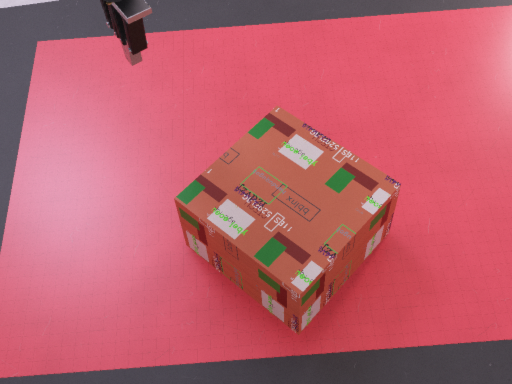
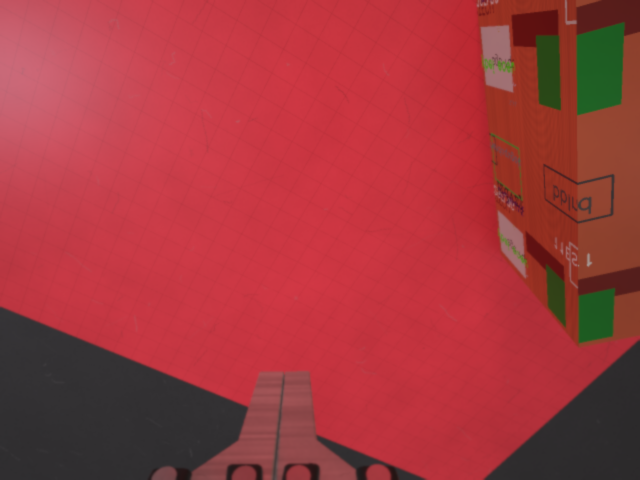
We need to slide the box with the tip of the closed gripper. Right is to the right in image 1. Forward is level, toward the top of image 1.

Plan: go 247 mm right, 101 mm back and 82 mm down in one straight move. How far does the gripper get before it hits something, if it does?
About 193 mm
